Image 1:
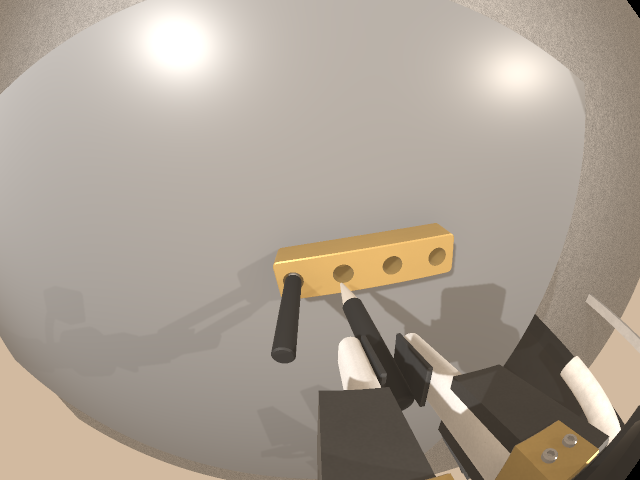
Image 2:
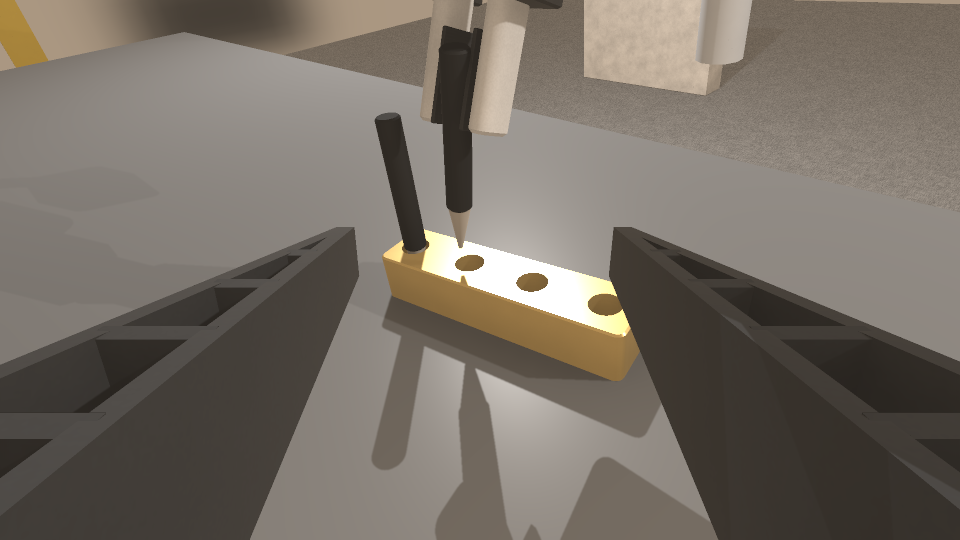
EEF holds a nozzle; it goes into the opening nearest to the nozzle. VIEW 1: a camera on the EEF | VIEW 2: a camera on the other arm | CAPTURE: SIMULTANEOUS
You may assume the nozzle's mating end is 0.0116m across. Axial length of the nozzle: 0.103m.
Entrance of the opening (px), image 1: [343, 273]
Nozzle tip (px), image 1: [341, 284]
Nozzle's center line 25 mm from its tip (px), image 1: [351, 303]
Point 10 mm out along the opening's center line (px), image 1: [344, 280]
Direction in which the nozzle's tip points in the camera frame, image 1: [-0.15, -0.36, 0.92]
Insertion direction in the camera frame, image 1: [0.01, -0.37, 0.93]
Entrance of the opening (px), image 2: [469, 262]
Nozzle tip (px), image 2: [460, 247]
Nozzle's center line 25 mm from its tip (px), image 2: [459, 208]
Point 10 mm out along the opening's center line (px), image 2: [467, 247]
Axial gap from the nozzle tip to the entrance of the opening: 10.6 mm
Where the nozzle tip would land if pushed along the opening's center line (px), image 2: [463, 263]
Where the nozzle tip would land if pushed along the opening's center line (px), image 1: [340, 276]
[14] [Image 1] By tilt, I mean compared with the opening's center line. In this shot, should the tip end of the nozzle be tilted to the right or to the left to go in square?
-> It should be tilted to the right.
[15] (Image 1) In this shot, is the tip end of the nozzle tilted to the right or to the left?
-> It's tilted to the left.
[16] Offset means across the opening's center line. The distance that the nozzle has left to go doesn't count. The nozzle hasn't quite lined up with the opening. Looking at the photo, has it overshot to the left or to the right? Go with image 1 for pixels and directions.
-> It has overshot to the left.
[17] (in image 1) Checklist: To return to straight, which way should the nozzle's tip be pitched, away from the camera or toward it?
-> The tip should be pitched 2° away from the camera.
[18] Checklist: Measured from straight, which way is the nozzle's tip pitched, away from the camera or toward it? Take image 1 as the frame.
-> The tip is pitched 2° toward the camera.
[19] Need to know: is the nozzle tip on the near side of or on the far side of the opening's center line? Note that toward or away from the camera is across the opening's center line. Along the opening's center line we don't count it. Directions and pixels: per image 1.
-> Far side
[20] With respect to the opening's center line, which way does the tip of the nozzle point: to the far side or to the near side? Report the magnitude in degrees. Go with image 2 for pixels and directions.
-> 8° to the far side
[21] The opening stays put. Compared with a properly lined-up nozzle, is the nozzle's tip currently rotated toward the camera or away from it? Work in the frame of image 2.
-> The tip is rotated 8° away from the camera.
